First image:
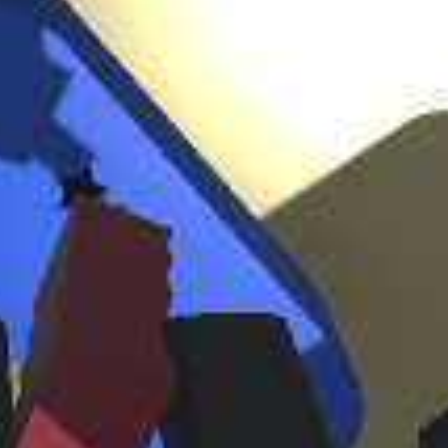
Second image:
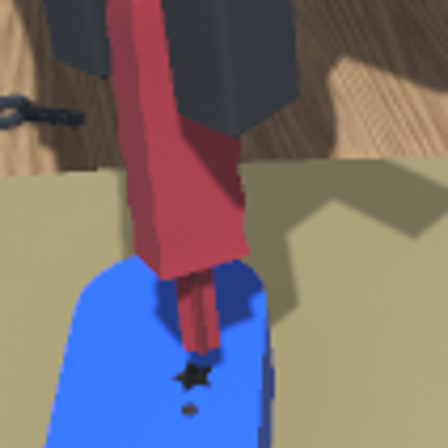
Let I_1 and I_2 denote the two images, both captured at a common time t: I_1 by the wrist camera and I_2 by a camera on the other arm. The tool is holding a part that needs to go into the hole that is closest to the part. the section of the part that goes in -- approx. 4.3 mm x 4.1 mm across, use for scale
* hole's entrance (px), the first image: (81, 192)
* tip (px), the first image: (106, 217)
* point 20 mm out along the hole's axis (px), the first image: (102, 308)
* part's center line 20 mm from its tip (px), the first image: (98, 302)
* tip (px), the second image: (201, 346)
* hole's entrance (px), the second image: (193, 376)
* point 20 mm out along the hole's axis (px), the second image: (170, 251)
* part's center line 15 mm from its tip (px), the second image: (188, 232)
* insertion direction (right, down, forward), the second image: [0.02, 0.63, 0.78]
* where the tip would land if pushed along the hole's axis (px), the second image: (207, 380)
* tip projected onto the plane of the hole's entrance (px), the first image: (100, 186)

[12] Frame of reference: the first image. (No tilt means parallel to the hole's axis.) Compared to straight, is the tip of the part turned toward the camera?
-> No

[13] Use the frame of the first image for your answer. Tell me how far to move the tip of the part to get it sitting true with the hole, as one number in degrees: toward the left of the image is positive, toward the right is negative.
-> 6°

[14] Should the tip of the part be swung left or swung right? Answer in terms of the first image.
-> It should be swung left.

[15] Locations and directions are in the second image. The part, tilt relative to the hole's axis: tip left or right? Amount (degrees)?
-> 3° left

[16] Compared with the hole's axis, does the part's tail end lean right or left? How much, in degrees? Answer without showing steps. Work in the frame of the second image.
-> 3° right
